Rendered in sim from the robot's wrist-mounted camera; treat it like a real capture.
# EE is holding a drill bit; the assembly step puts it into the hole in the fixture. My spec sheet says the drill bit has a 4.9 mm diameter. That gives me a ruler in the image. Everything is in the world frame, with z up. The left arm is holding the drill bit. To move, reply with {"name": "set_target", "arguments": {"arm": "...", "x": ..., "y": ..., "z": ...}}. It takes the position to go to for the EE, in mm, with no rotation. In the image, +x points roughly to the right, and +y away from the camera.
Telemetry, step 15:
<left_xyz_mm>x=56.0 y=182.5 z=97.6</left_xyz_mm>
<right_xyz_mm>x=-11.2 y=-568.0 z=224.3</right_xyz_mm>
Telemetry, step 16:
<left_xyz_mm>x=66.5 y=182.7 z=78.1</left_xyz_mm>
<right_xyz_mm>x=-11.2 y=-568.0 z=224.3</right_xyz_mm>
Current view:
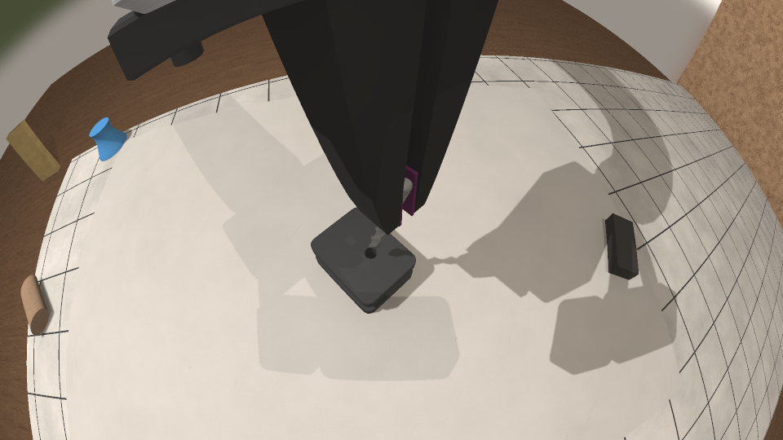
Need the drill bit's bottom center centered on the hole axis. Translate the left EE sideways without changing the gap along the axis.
{"name": "set_target", "arguments": {"arm": "left", "x": 65.2, "y": 184.8, "z": 78.1}}
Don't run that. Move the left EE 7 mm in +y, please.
{"name": "set_target", "arguments": {"arm": "left", "x": 66.5, "y": 189.7, "z": 78.1}}
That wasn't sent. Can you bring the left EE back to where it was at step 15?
{"name": "set_target", "arguments": {"arm": "left", "x": 56.0, "y": 182.5, "z": 97.6}}
